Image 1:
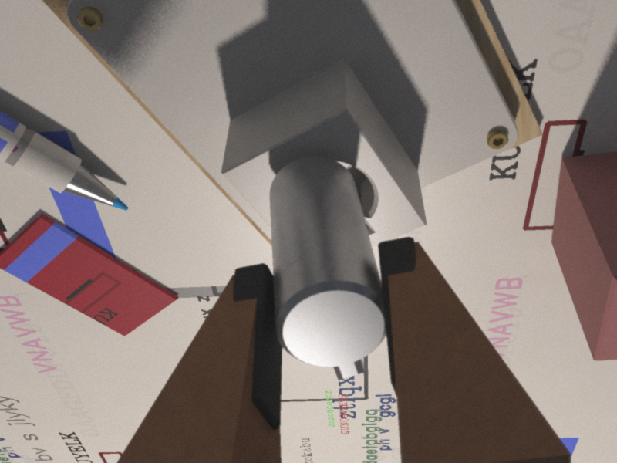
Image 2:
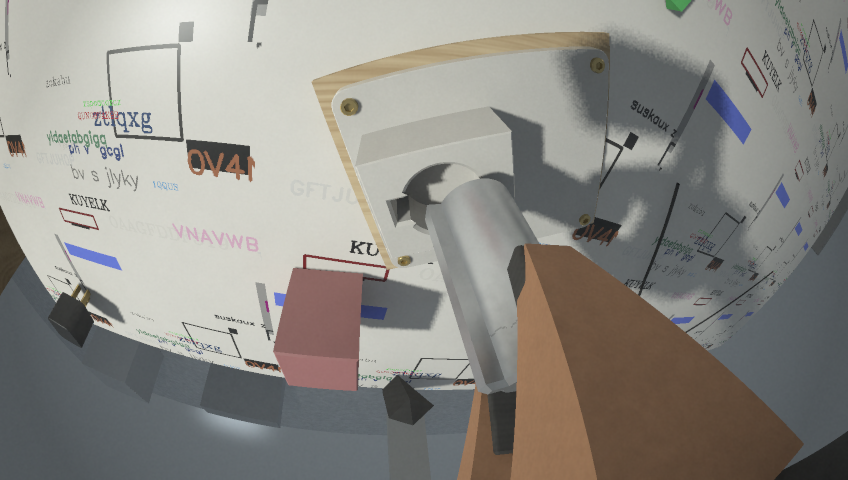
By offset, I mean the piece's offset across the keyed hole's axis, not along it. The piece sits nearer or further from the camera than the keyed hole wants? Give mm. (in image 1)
Nearer, 6 mm.
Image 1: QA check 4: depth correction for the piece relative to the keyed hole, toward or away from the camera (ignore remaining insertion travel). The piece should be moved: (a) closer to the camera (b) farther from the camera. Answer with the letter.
b
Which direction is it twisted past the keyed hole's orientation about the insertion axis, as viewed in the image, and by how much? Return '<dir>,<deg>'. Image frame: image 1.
clockwise,16
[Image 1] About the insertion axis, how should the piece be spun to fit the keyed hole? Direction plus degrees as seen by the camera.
CCW 16°
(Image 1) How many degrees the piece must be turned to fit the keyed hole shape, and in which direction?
16° counterclockwise
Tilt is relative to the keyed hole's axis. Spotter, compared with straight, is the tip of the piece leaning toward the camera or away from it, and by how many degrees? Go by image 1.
Away from the camera, 10°
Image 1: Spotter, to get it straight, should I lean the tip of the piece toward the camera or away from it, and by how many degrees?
Toward the camera, 10°
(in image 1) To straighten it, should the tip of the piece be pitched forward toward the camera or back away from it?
The tip should be pitched forward toward the camera.
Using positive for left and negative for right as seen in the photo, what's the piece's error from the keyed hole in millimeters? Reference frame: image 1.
+3 mm
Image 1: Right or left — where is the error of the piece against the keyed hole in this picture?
Left
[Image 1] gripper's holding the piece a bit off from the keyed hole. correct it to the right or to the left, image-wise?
to the right
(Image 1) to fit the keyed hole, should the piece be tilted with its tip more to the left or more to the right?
right
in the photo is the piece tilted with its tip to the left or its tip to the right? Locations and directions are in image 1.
left
